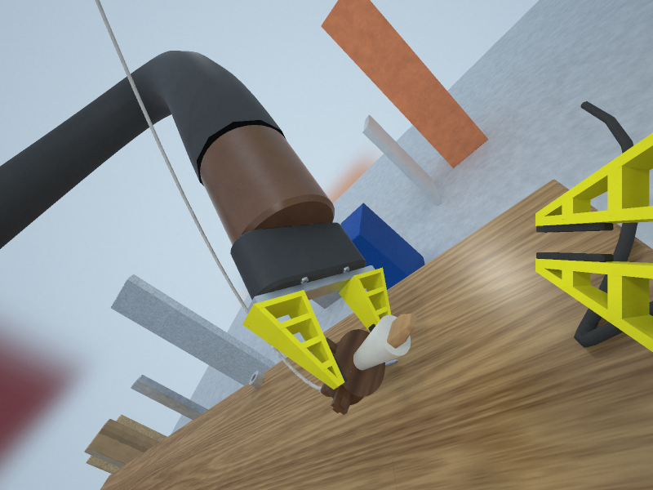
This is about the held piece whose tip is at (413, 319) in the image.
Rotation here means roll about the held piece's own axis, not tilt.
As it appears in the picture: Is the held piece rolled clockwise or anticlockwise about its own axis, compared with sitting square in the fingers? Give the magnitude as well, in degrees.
31° anticlockwise

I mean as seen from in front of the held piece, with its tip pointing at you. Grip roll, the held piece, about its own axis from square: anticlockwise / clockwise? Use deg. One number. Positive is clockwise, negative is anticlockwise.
-31
